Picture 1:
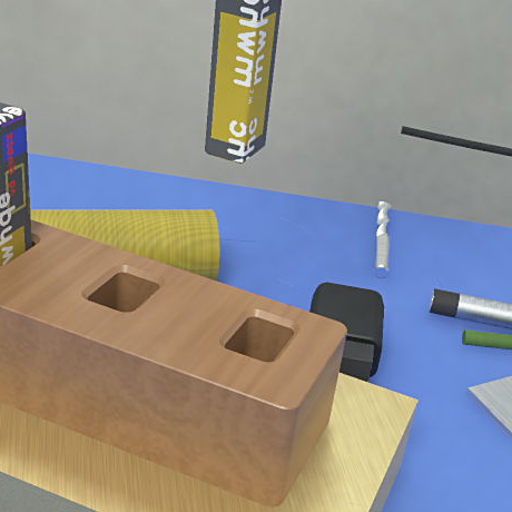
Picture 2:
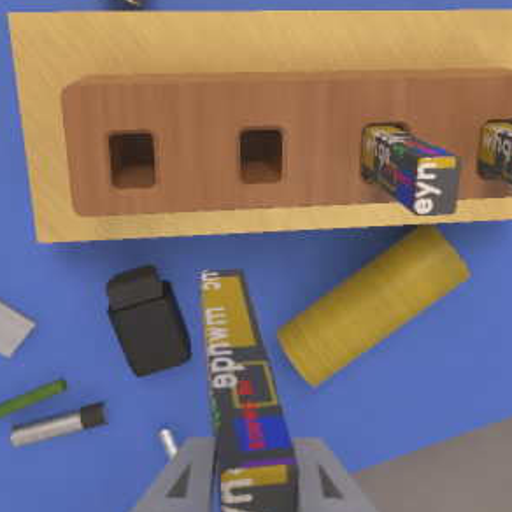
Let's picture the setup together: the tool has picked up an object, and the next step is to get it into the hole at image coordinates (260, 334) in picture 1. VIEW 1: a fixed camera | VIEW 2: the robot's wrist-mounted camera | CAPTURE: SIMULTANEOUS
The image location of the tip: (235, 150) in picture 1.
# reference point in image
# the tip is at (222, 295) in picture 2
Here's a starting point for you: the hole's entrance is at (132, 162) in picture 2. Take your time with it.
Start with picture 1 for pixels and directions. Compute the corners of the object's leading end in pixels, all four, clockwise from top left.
(206, 153), (229, 136), (263, 146), (241, 163)

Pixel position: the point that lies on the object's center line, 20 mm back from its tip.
(242, 79)

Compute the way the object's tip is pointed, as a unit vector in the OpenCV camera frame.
[-0.15, 0.83, 0.54]

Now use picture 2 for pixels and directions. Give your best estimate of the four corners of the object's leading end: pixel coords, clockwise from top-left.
(202, 272), (241, 269), (242, 317), (204, 319)

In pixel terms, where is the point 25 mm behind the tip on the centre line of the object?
(231, 345)

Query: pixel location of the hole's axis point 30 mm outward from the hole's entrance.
(123, 190)

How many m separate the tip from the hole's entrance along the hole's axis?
0.035 m

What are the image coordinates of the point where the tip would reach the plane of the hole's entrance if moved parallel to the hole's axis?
(214, 246)

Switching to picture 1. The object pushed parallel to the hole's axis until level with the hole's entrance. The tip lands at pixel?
(225, 258)

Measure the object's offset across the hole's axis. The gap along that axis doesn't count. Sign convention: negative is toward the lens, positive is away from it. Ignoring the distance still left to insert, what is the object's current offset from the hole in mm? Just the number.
37

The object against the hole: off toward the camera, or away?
away
